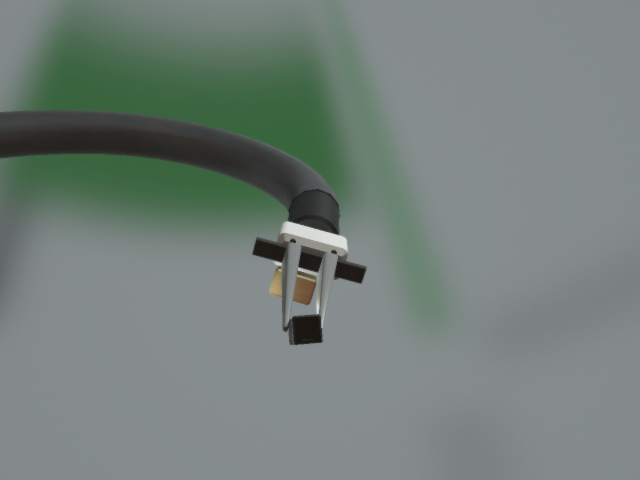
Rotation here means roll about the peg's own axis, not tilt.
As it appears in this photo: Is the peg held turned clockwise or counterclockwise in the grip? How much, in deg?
Counterclockwise, 19°
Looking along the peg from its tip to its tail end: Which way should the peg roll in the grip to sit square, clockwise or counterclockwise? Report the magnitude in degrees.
Clockwise, 19°
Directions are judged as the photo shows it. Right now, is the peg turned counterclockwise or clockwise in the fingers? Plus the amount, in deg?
Counterclockwise, 19°
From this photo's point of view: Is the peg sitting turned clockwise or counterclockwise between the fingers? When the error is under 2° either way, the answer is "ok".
Counterclockwise
